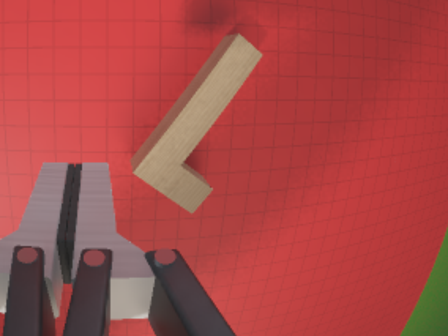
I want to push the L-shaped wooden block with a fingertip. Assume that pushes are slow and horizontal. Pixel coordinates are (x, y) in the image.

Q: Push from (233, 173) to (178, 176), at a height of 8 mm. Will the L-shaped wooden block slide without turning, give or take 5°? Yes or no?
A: No
